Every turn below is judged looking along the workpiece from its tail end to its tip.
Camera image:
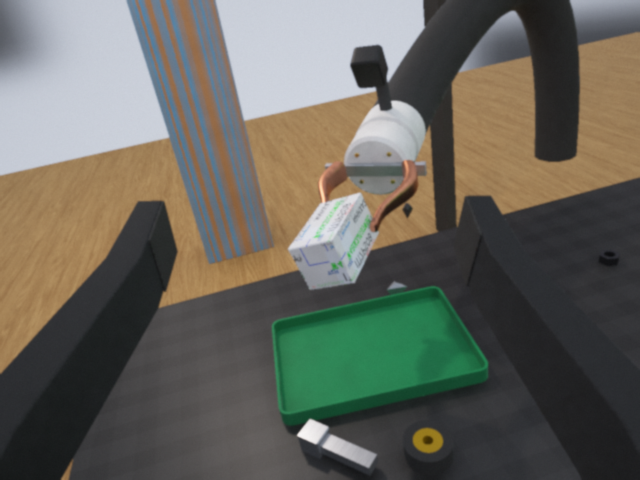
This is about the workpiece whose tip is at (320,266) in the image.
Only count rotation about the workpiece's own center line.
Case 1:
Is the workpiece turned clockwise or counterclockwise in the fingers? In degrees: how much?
Clockwise, 16°
